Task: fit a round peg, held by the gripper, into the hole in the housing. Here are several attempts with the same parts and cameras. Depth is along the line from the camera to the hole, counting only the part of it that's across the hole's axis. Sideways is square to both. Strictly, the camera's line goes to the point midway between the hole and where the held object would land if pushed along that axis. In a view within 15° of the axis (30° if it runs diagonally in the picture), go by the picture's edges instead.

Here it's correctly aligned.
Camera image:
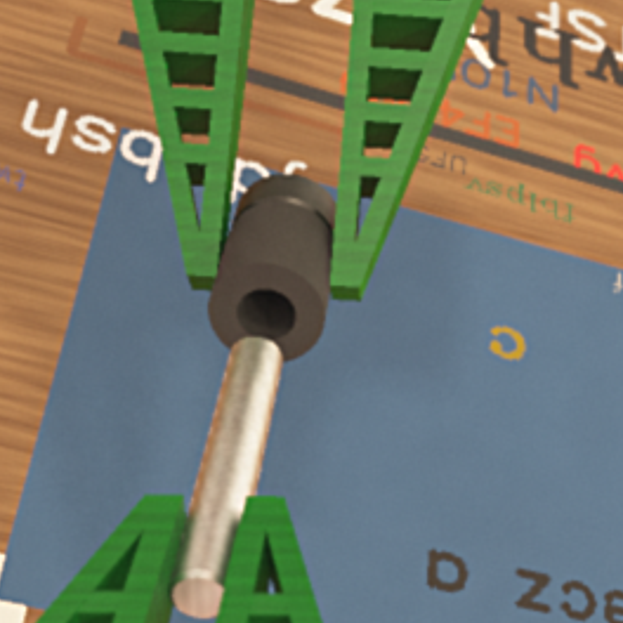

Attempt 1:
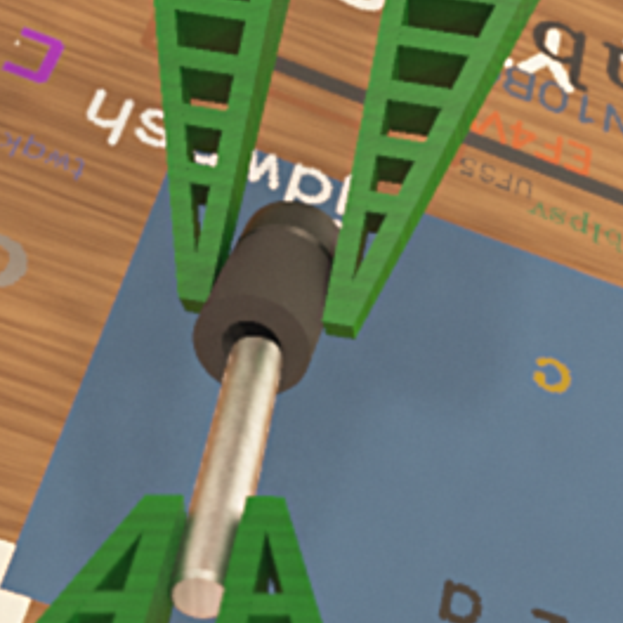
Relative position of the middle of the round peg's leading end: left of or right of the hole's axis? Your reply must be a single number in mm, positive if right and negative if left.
1.2

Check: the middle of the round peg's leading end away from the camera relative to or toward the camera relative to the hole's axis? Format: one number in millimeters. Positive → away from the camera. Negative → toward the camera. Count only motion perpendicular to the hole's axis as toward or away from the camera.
-1.6
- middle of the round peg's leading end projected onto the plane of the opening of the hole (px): x=263, y=341
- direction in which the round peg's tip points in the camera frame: [0.02, -0.58, 0.81]

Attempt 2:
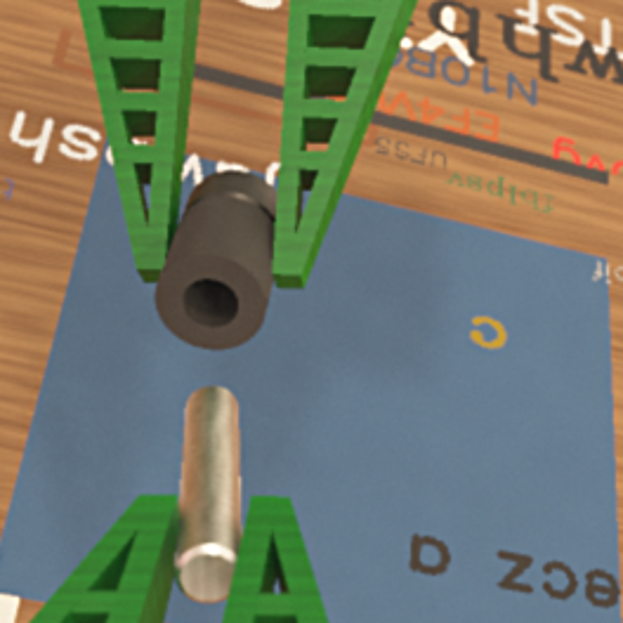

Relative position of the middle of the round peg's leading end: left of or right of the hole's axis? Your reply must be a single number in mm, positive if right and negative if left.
4.4

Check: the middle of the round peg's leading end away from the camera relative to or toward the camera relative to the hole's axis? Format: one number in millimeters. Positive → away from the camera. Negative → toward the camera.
2.0
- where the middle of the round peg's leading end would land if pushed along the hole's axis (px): x=235, y=321
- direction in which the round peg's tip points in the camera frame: [-0.15, -0.39, 0.91]

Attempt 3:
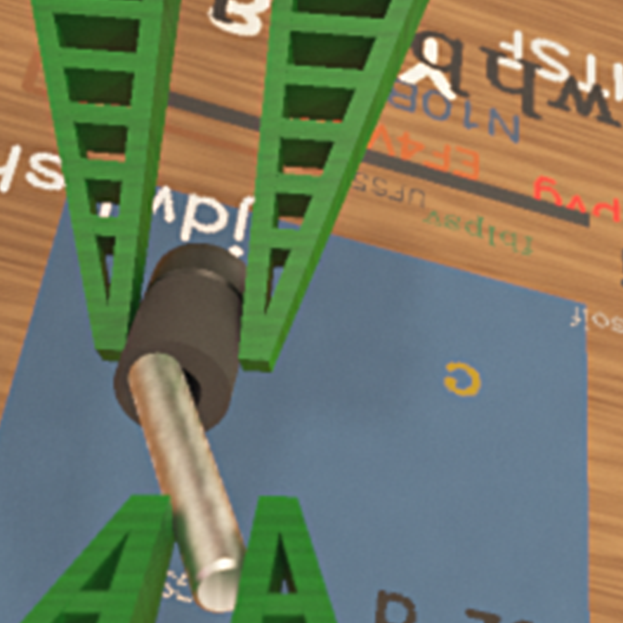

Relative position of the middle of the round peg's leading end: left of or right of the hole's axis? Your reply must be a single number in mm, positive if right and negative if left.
-3.0

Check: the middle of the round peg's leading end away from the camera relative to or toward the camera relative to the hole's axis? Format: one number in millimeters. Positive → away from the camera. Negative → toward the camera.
-6.8
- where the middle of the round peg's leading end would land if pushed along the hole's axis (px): x=163, y=347
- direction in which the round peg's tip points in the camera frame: [-0.33, -0.51, 0.79]

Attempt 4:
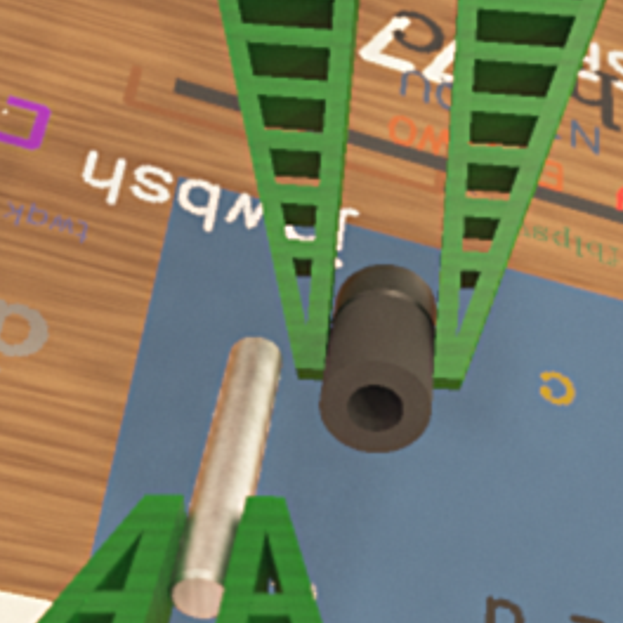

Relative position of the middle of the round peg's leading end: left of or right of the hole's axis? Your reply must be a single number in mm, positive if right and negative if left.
-18.2

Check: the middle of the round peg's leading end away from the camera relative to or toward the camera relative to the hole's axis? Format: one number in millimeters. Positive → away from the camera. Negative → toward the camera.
-12.3
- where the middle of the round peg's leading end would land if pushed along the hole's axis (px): x=265, y=320
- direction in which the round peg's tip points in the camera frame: [0.02, -0.58, 0.81]
